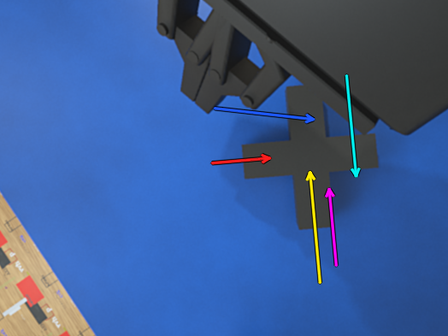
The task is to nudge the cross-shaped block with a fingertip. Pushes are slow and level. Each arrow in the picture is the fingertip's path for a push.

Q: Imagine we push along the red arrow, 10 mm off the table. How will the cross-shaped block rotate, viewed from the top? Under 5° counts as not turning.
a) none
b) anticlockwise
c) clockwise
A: a
